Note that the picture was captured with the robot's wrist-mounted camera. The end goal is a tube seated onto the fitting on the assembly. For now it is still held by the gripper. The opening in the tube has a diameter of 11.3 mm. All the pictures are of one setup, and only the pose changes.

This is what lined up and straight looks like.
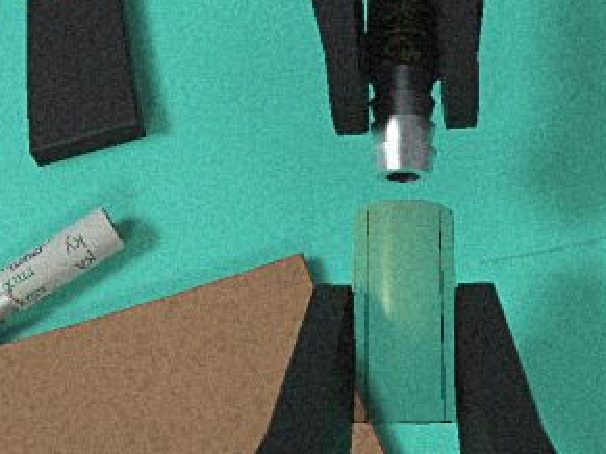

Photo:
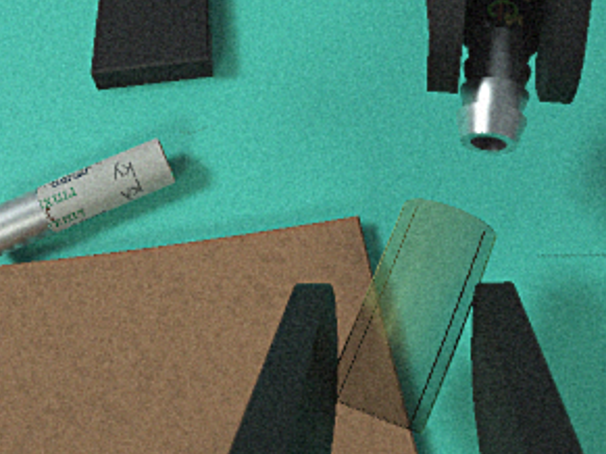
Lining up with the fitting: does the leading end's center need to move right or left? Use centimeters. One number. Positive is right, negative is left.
0.42
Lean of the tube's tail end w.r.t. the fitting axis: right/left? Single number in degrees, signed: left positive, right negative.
12
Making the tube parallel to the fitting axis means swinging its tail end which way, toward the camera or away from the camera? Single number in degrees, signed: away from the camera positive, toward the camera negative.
1
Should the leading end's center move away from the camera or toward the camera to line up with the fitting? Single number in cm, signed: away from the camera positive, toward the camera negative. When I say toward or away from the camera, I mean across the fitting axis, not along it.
-0.72
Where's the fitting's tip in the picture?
(488, 143)

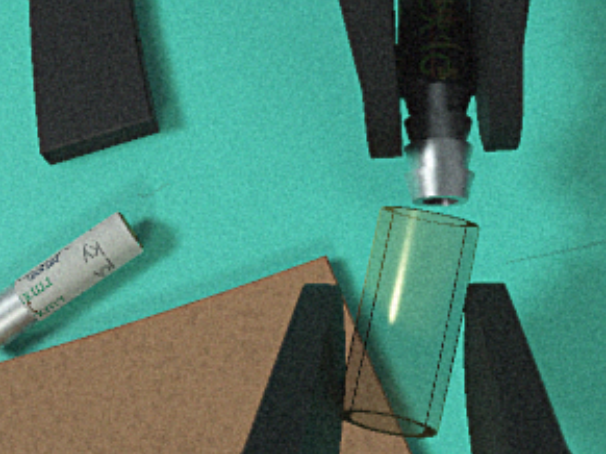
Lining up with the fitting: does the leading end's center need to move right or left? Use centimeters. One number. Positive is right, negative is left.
0.15
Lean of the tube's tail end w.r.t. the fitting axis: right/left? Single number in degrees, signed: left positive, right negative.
12
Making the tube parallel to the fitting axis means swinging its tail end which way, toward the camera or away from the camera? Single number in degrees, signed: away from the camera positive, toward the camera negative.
-4
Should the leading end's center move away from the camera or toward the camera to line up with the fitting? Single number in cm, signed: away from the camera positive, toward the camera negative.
0.10
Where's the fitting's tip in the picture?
(440, 201)

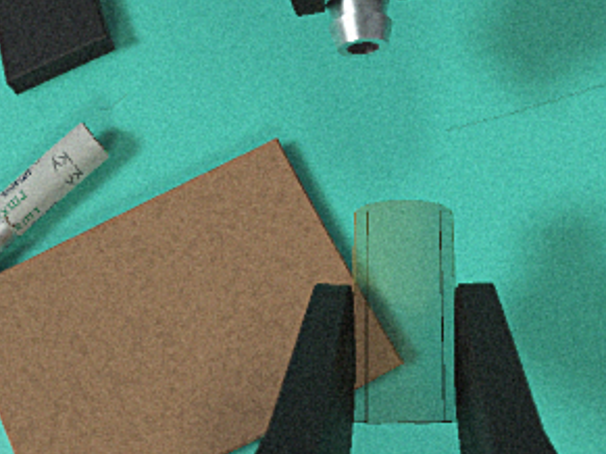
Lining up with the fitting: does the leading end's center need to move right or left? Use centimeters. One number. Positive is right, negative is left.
-0.32
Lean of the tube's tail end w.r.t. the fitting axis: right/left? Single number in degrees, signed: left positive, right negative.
7
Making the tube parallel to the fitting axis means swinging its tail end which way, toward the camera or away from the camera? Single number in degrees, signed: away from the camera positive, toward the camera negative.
9
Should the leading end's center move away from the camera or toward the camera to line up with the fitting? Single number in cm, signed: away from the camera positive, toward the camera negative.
0.10
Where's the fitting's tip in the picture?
(363, 48)

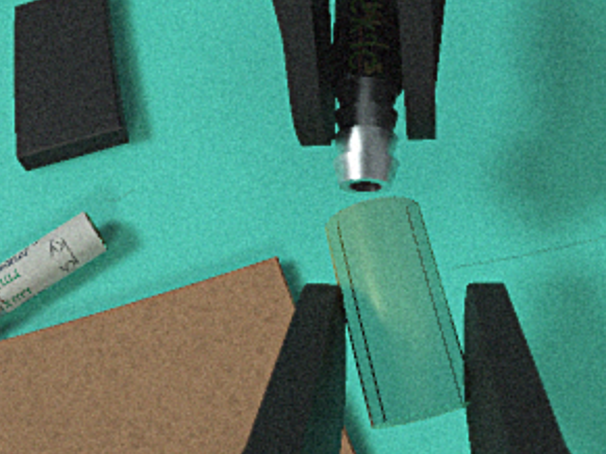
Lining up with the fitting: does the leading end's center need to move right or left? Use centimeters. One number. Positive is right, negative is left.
-0.12
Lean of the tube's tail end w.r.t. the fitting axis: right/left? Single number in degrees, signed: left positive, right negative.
-14
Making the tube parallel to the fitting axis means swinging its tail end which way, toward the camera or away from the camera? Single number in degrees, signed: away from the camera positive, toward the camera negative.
7
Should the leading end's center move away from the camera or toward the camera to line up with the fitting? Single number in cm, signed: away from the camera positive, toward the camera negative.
0.20
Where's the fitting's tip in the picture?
(365, 186)

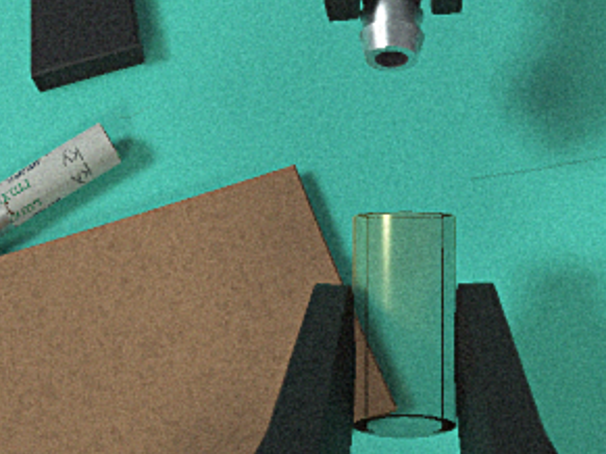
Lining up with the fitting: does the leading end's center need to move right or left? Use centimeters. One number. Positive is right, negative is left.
-0.19
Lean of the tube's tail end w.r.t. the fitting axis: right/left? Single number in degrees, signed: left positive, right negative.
0
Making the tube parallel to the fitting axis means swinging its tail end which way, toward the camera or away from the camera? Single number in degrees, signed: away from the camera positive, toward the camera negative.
-12
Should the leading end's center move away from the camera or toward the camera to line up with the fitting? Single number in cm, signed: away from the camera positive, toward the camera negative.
-0.13
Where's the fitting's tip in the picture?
(391, 59)

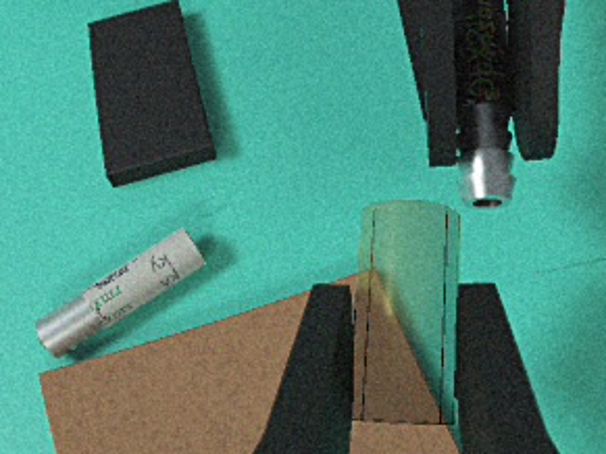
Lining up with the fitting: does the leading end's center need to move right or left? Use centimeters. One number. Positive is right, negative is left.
1.27
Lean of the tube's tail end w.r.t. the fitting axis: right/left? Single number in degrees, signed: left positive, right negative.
3
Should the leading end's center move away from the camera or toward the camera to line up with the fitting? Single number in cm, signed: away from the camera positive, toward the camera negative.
1.60
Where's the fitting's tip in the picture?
(487, 203)

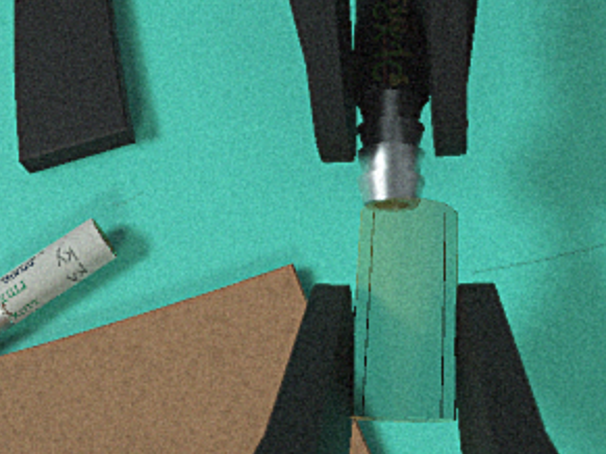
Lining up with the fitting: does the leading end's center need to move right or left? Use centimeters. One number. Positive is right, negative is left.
-0.28
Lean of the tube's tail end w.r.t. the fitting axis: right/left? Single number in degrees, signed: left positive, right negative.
3
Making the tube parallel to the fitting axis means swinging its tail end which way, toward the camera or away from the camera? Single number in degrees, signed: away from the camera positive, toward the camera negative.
7
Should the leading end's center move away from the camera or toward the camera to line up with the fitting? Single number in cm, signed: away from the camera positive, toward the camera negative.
-0.12
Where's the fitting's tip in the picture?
(391, 205)
